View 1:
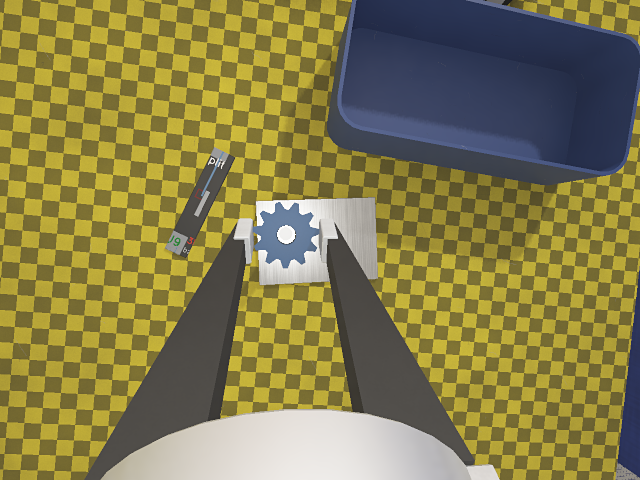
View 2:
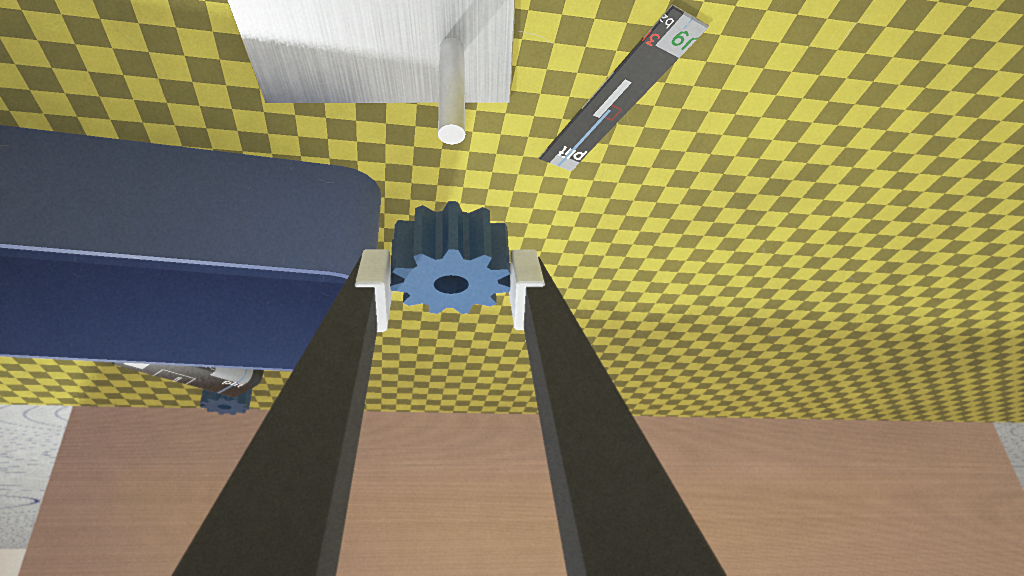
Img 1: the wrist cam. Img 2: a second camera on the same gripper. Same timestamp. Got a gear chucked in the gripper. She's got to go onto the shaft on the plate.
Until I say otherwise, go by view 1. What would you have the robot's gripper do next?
It's lined up and straight, so guide it straight on.
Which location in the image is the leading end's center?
(286, 234)
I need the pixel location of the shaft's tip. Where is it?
(285, 233)
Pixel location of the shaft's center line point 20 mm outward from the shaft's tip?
(285, 234)
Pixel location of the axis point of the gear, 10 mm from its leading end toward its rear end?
(286, 234)
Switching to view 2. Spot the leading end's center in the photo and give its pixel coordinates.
(451, 238)
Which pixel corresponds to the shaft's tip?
(451, 134)
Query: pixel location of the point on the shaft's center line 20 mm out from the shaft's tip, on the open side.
(451, 182)
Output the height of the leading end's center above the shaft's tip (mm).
40.8
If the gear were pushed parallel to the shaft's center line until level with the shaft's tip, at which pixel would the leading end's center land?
(451, 134)
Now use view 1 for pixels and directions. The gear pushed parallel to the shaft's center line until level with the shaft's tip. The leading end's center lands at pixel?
(285, 233)
